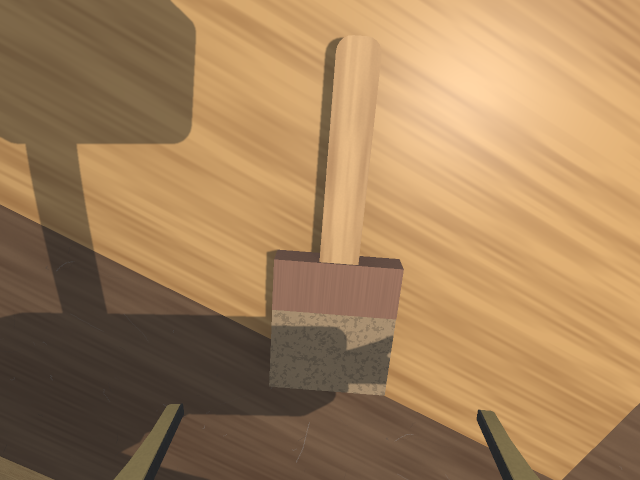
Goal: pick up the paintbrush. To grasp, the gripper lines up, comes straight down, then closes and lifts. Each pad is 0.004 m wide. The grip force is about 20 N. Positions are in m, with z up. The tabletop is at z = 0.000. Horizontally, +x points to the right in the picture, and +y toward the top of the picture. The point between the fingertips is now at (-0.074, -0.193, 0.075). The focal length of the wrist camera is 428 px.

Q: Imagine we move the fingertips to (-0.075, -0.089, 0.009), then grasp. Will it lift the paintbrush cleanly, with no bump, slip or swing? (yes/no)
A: yes
